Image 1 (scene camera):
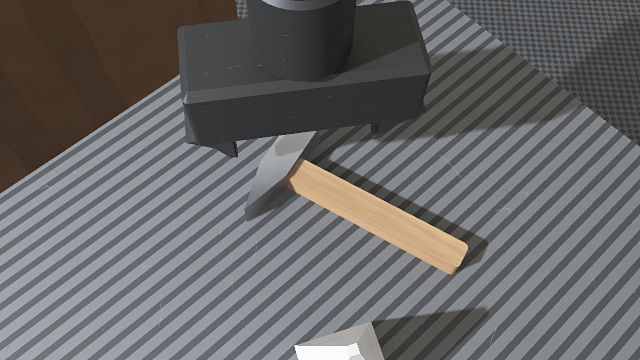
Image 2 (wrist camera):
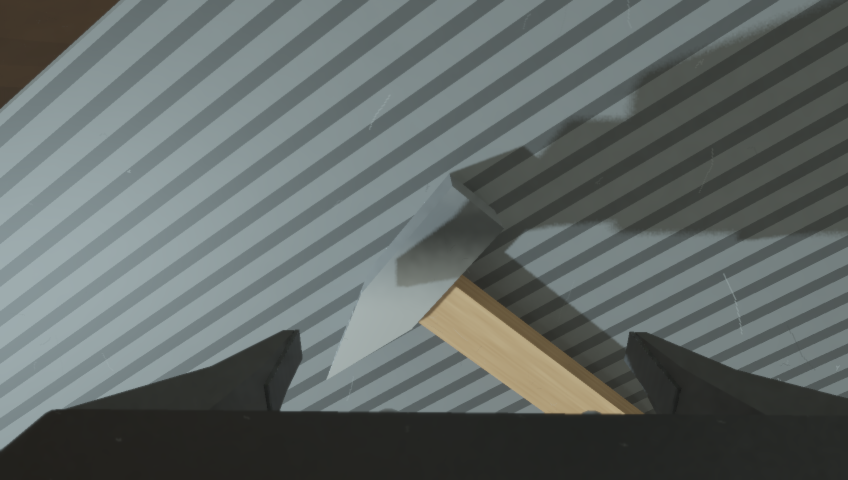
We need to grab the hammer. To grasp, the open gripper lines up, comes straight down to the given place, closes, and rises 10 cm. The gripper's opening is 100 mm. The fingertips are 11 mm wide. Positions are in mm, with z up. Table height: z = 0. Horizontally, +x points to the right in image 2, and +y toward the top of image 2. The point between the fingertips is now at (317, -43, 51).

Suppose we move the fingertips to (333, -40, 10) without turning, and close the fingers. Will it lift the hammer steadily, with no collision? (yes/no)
no

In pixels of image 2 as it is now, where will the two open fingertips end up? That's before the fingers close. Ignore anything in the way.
(370, 281) and (623, 282)

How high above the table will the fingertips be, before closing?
10 mm

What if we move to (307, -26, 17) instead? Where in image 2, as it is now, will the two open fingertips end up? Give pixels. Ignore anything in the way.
(296, 255) and (566, 255)

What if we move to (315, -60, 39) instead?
(308, 366) and (595, 368)

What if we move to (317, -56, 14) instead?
(330, 320) and (580, 321)

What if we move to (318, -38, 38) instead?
(315, 310) and (614, 312)

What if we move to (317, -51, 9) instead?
(332, 305) and (578, 306)

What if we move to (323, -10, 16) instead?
(336, 211) and (615, 211)

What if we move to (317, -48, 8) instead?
(332, 297) and (578, 298)
